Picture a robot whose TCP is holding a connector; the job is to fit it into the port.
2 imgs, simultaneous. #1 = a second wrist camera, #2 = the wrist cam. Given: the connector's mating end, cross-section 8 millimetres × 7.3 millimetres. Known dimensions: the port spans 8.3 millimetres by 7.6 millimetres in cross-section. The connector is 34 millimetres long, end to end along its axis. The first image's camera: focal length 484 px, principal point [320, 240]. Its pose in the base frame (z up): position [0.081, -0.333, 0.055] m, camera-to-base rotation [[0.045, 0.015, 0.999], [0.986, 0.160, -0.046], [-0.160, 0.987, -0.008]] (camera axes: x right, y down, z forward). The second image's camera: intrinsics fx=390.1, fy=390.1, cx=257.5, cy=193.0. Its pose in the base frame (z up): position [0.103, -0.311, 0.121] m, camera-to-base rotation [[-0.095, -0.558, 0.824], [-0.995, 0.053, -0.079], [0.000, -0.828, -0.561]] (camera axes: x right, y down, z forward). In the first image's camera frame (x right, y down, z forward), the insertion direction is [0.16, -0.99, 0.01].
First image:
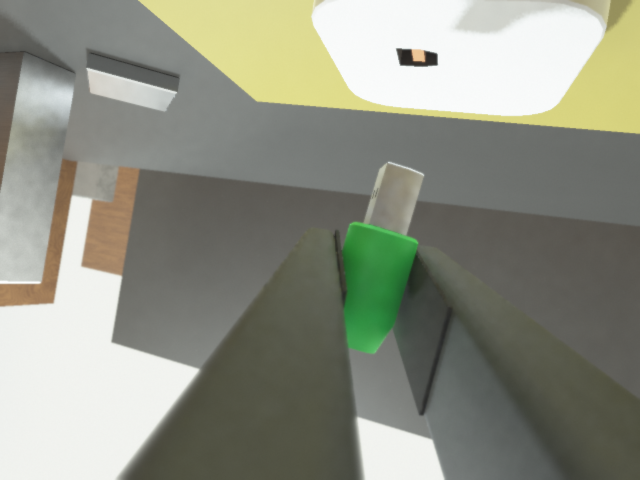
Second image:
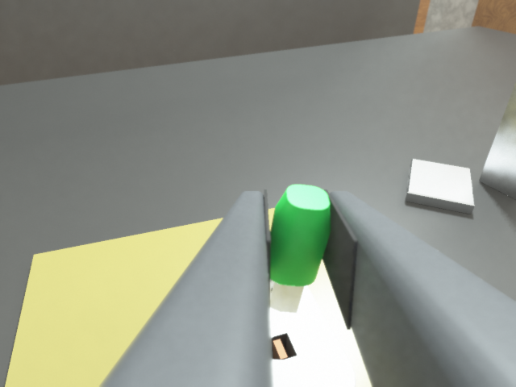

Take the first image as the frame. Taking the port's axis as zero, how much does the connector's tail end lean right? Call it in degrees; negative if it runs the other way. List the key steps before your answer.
Tip at [402, 170]
30 mm back along its center line: [356, 323]
If it were straight, that would be at [376, 328]
The difference has a component of 20.6 px left
At about 5.39 px/mm, that's 20.6 / 5.39 = 3.8 mm
Its tail end leans asin(3.8 / 30) = 7° that way, so its tip points right
=> -7
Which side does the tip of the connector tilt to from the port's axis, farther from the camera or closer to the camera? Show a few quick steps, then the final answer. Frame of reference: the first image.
Tip at [402, 170]
30 mm back along its center line: [356, 323]
If it were straight, that would be at [376, 328]
The difference has a component of 0.7 px closer to the camera
At about 0.81 px/mm, that's 0.7 / 0.81 = 0.9 mm
Its tail end leans asin(0.9 / 30) = 2° that way, so its tip points farther from the camera
=> farther
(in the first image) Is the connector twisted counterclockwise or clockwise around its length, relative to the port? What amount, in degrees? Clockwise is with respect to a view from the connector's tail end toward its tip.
clockwise, 18°
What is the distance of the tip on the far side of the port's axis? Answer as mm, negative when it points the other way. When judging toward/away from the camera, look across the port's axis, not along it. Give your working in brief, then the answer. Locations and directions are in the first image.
The first image: tip at [402, 170], port at [417, 58]
The second image: tip at [281, 300], port at [280, 347]
Let g be the gap along the axis, d the offset away from the first image's camera, and s the offset to the right in the first image
s ≈ 0.5 mm
In the first image it looks 19.8 mm out along the axis: 0.93 g + 0.38 d = 19.8
In the second image it looks 11.6 mm out along the axis: 0.57 g + 0.79 d - 0.23 s = 11.6
Solving: g = 21.6 mm, d = -0.8 mm
=> -0.8
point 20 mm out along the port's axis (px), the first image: [400, 162]
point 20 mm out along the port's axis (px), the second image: [282, 302]
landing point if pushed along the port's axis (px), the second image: [279, 349]
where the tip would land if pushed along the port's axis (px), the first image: [420, 57]
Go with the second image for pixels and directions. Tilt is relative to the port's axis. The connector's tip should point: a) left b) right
b
